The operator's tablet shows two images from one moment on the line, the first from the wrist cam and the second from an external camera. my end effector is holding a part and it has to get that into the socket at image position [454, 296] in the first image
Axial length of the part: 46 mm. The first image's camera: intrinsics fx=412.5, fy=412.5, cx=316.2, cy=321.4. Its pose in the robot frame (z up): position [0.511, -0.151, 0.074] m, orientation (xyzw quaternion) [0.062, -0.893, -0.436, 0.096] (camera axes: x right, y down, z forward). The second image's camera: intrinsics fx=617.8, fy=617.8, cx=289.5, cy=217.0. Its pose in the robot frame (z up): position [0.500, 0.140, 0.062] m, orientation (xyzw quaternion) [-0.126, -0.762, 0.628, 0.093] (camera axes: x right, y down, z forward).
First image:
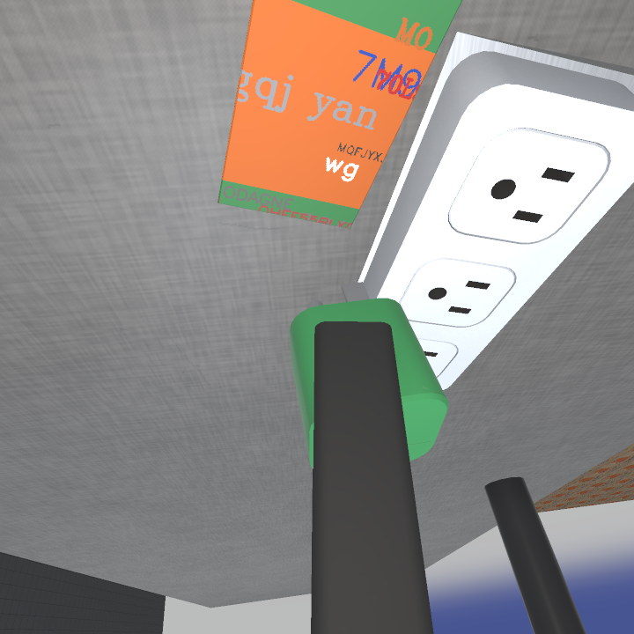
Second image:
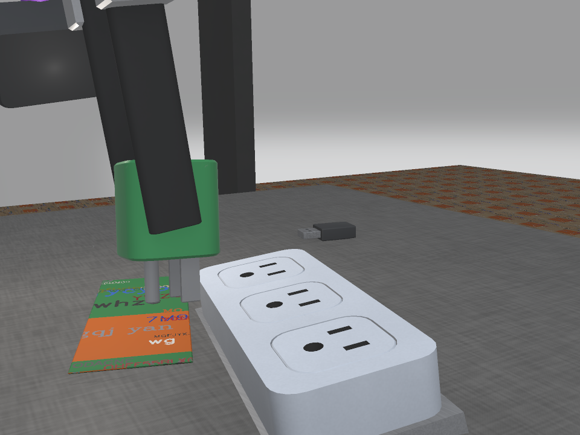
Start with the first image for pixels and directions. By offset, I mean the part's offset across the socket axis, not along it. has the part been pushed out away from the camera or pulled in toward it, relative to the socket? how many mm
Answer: pulled in toward the camera, 18.0 mm
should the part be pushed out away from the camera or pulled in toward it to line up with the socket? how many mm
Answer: pushed out away from the camera, 18.0 mm
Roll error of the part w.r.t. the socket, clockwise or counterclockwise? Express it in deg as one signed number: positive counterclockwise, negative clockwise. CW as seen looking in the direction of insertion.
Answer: +10
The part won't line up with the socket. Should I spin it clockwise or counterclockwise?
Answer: Spin it 10° clockwise.
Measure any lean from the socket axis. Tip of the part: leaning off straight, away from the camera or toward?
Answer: Away
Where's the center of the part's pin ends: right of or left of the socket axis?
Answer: left
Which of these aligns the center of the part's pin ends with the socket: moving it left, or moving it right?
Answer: right
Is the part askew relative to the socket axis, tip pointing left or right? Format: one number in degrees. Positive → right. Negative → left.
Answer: -12
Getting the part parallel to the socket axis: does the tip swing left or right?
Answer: right
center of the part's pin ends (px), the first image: x=333, y=302
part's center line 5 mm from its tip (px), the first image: x=337, y=313
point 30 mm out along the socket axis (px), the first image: x=475, y=373
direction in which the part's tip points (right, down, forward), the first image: [-0.18, -0.69, 0.70]
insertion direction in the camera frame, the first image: [0.00, -0.78, 0.62]
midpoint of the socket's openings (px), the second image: x=290, y=300
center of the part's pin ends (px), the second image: x=169, y=300
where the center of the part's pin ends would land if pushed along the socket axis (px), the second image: x=175, y=329
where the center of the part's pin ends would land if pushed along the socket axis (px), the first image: x=332, y=278
